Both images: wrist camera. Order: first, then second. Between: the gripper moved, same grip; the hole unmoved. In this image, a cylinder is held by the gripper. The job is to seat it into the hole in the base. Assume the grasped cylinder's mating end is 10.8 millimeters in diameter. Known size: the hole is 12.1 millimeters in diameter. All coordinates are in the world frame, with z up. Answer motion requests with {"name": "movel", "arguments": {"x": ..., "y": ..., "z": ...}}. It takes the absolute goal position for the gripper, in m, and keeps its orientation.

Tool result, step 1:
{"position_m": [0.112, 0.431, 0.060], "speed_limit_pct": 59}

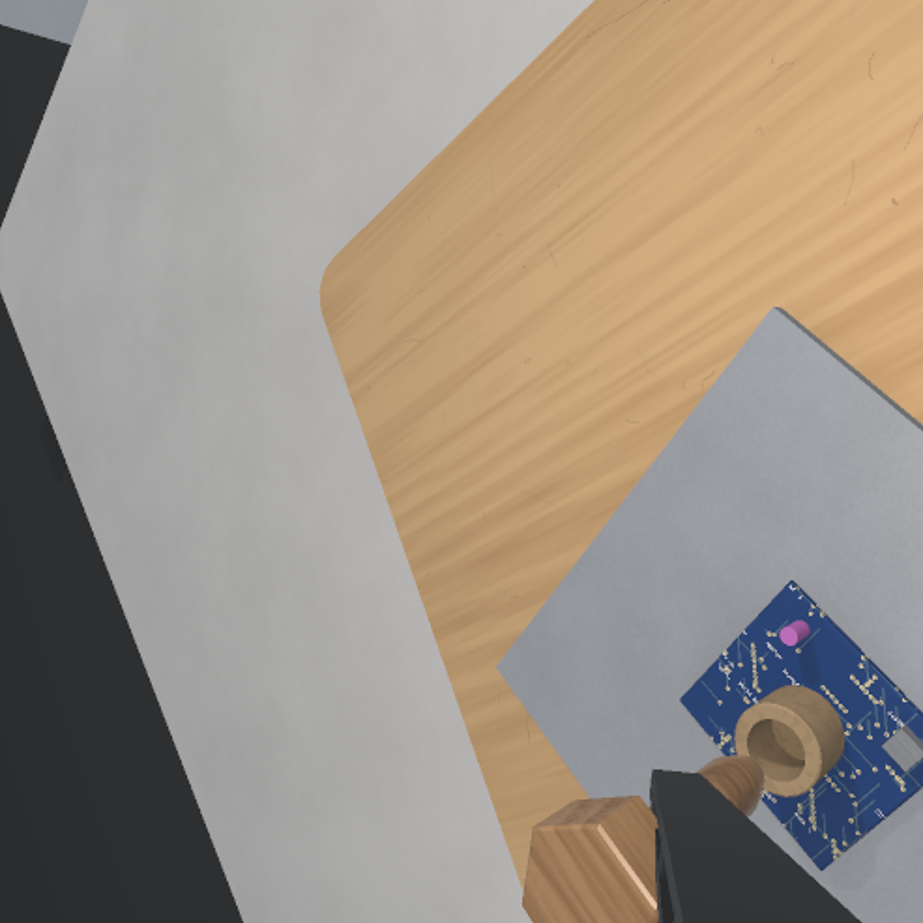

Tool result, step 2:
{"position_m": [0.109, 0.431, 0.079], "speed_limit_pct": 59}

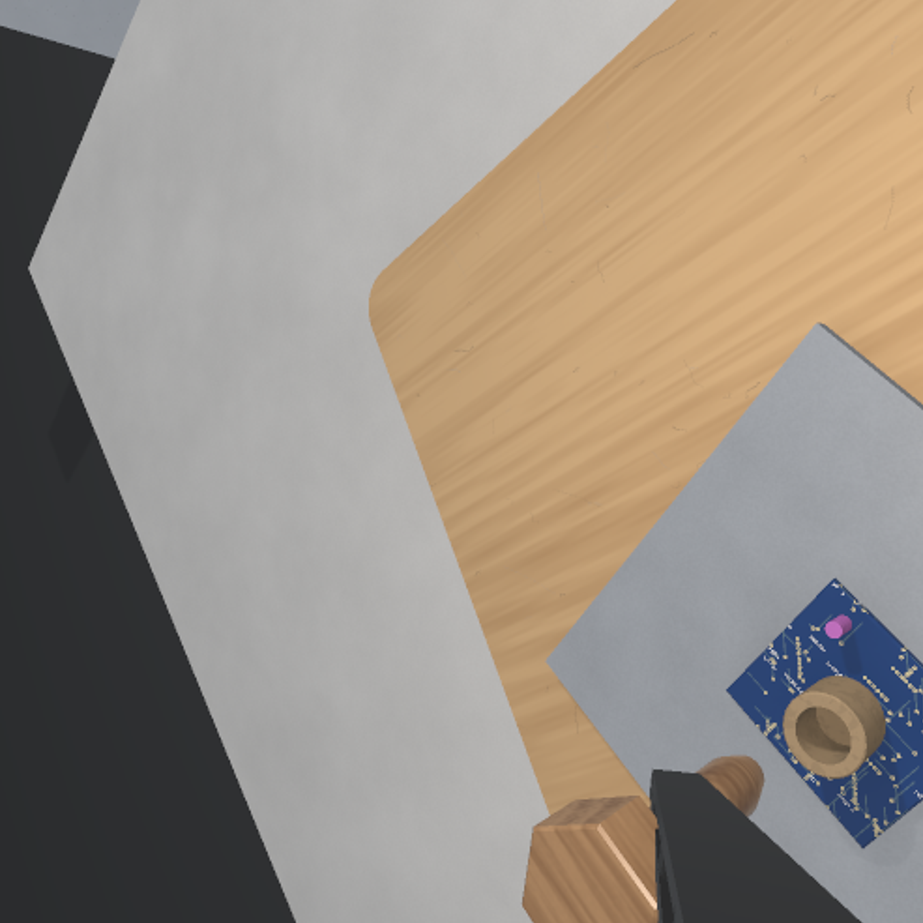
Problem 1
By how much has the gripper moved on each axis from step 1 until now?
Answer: [-0.003, 0.000, 0.019]
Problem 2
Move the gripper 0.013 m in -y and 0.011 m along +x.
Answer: {"name": "movel", "arguments": {"x": 0.120, "y": 0.418, "z": 0.079}}
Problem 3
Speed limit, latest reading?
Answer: 59%
